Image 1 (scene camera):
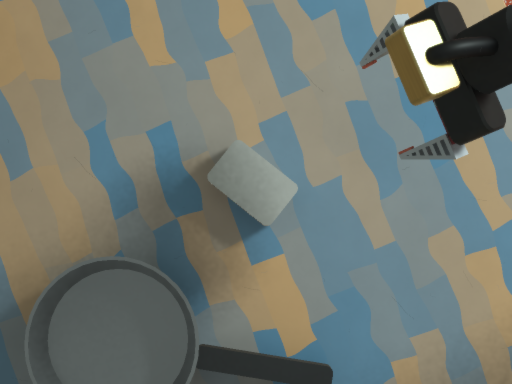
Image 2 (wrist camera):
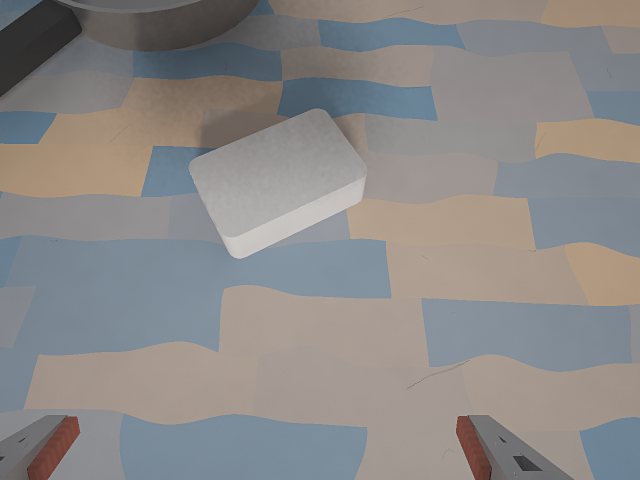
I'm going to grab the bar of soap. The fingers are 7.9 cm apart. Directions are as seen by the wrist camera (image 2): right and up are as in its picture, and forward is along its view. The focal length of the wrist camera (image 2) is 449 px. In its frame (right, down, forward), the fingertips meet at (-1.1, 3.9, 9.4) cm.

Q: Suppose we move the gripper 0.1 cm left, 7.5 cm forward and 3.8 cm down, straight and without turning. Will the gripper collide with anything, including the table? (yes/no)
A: no
